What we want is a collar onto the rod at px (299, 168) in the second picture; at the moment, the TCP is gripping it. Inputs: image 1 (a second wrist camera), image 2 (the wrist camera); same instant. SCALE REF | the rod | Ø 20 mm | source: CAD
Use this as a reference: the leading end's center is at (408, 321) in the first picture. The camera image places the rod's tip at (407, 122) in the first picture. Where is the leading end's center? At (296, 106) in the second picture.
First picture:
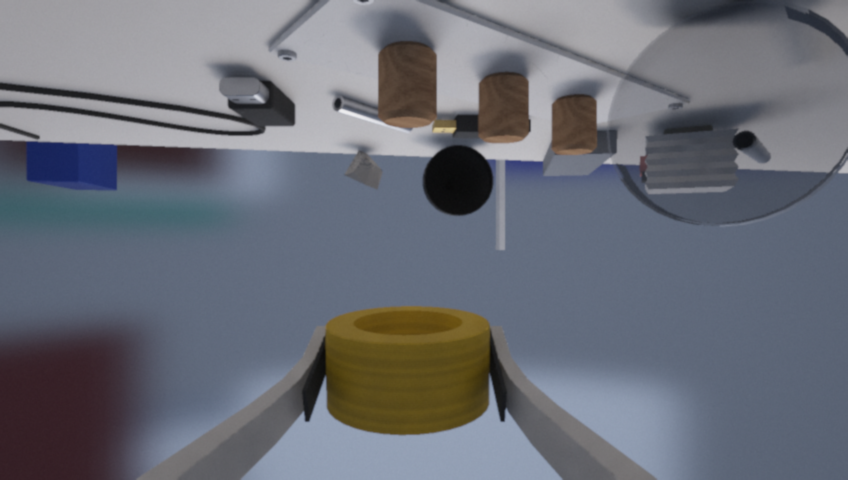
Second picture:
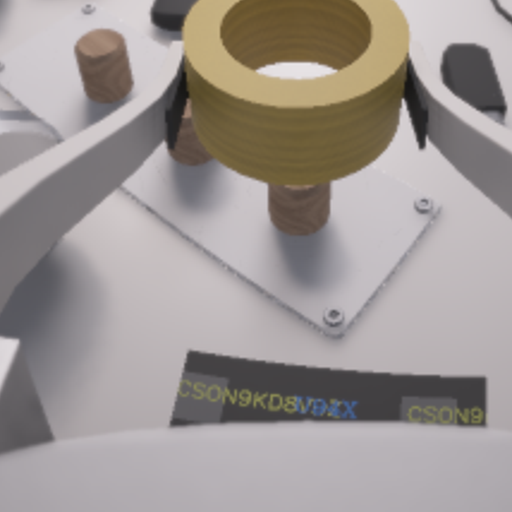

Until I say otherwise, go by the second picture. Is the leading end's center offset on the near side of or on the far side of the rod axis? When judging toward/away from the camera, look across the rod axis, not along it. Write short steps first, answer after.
The second picture: leading end at (296, 106), rod at (299, 168)
The first picture: leading end at (408, 321), rod at (407, 122)
Let g be the gap along the axis, d the offset away from the second picture's camera, and s the offset to the right in the second picture
s ≈ -1.0 mm
In the second picture it looks 13.0 mm out along the axis: 0.63 g + 0.78 d = 13.0
In the first picture it looks 52.2 mm out along the axis: 0.97 g + 0.23 d + 0.01 s = 52.2
Solving: g = 61.7 mm, d = -33.2 mm
Answer: near side
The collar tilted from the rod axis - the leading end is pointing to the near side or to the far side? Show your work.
If it were straight, the collar would be seen about 44° from end-on
It's seen about 46° from end-on
Its back end leans 46 - 44 = 2° to the far side, so its leading end points to the near side
Answer: near side
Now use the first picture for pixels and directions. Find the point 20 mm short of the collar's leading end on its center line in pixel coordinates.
(408, 394)
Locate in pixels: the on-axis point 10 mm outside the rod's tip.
(407, 152)
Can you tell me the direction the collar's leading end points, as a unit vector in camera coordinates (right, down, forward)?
[0.00, -1.00, -0.05]
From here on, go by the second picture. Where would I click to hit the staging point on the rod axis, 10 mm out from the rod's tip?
(300, 147)
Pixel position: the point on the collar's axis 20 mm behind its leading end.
(296, 31)
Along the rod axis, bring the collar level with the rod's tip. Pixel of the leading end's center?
(295, 259)
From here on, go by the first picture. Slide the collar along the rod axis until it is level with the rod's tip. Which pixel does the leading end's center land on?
(408, 94)
